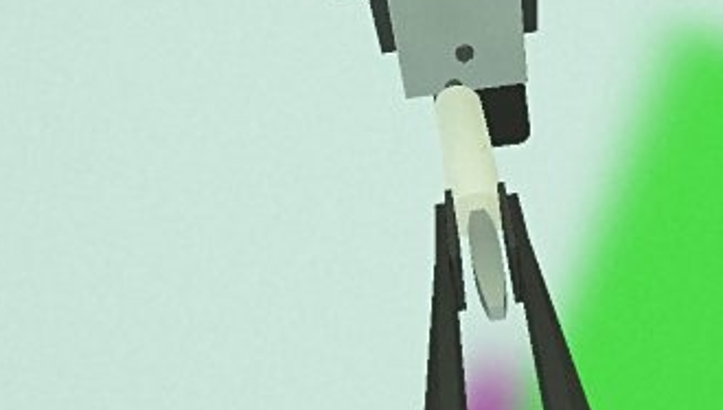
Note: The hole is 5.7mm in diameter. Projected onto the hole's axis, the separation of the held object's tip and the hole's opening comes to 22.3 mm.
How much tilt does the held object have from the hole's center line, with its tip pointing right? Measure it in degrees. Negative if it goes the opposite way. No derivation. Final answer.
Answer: -1.9
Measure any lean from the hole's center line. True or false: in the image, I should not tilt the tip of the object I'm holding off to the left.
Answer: True
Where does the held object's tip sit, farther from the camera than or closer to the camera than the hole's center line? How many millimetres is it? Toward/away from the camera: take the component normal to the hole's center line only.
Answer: Closer, 1.0 mm
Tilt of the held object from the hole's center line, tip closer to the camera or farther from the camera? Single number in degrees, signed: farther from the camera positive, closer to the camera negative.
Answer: -1.4
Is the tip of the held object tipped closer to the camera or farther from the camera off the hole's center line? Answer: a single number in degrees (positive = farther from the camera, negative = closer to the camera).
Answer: -1.4
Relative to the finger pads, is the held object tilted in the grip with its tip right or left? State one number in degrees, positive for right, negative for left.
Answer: -1.9
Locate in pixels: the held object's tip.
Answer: (453, 87)
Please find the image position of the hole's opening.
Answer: (464, 53)
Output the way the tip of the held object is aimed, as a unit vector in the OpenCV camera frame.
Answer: [-0.10, -0.54, 0.83]
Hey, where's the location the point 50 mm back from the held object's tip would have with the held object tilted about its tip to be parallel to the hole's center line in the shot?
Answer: (466, 194)
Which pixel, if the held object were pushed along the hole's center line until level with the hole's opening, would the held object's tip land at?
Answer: (449, 52)
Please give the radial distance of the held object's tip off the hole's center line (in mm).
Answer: 4.5 mm
